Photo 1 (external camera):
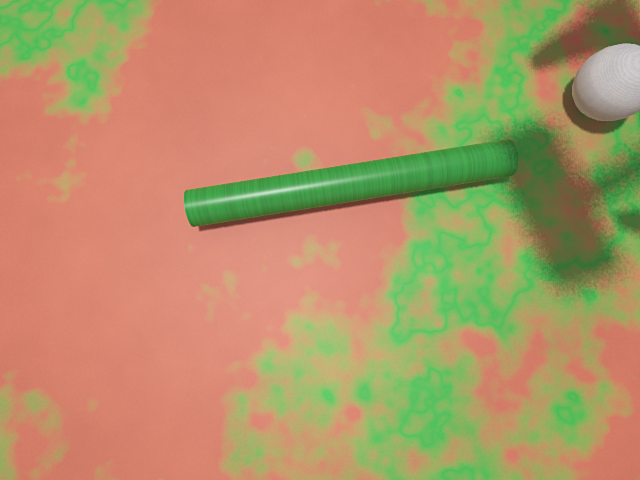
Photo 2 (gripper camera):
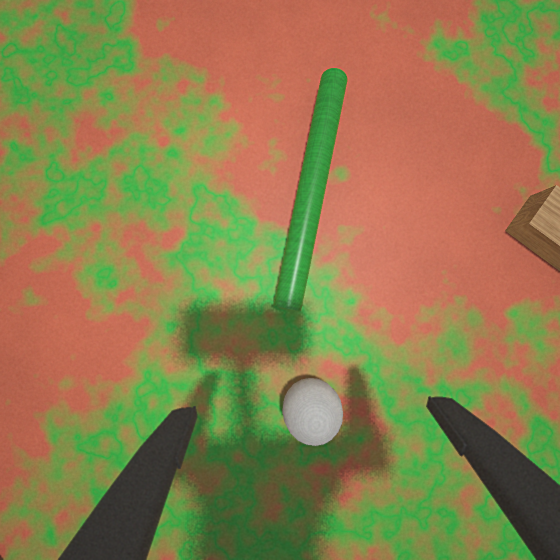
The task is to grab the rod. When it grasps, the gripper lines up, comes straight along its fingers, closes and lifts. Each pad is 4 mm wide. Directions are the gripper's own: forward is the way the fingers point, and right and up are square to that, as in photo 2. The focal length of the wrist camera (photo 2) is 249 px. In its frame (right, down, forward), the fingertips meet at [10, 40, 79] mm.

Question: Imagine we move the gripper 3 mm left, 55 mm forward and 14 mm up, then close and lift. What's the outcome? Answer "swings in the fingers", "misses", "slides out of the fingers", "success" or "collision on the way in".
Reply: misses

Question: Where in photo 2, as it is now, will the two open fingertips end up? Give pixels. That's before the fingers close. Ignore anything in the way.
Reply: [218, 298] and [363, 293]

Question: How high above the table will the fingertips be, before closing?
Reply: 25 mm

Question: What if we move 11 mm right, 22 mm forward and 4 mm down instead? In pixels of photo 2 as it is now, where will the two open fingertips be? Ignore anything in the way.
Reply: [240, 370] and [419, 362]

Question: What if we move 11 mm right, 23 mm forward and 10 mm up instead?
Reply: [239, 339] and [427, 332]

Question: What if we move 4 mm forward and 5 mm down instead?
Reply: [202, 412] and [417, 403]

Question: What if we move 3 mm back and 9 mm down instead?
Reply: [198, 441] and [427, 430]
